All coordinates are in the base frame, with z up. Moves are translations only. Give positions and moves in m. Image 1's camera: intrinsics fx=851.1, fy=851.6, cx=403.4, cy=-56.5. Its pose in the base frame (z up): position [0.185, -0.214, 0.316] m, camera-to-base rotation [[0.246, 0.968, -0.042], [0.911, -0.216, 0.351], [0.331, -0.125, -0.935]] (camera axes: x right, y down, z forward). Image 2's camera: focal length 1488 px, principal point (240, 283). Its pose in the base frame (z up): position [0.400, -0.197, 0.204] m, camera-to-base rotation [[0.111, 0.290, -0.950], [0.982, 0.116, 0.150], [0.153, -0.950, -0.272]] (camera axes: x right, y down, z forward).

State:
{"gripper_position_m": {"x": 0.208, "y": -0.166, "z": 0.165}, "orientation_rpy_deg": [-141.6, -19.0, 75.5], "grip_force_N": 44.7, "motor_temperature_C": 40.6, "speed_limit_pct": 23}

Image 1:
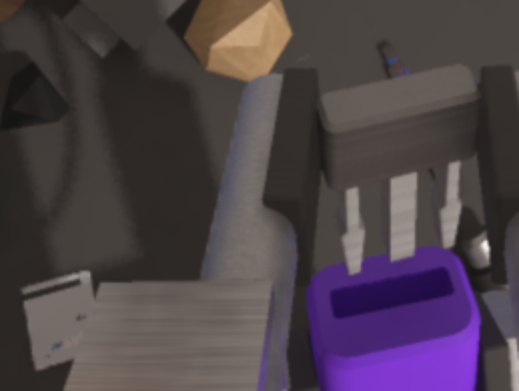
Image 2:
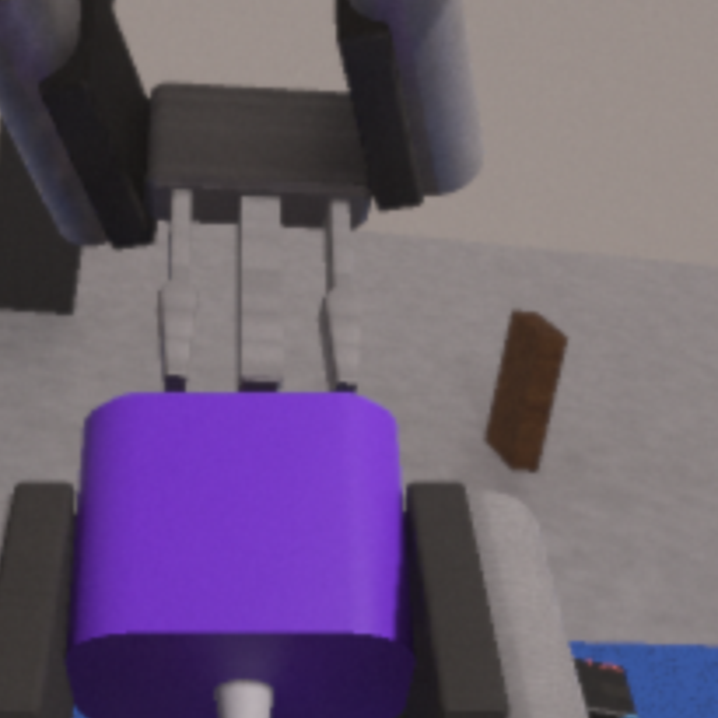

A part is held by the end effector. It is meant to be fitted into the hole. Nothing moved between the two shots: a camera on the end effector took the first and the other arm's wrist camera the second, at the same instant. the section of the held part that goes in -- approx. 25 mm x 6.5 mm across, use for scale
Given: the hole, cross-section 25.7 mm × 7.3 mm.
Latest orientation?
[-141.6, -19.0, 75.5]
